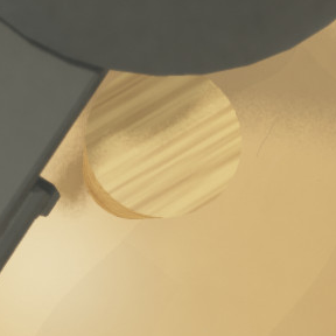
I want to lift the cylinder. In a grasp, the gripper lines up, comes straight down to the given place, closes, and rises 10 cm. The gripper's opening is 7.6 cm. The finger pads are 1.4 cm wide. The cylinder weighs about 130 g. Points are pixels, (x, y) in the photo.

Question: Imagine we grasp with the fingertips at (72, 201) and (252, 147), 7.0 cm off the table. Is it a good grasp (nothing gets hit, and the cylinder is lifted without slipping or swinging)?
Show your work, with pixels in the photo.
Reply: Way in: clear.
The fingers overlap it by 1.9 cm from their tips.
Width at the pads: 5.5 cm
Once gripped, the pads press on it about 10° from head-on.
Weight: about 130 g
Center of mass: (144, 156), 1.1 cm horizontally from the middle of where it's gripped
The pads can hold that.
Answer: Yes
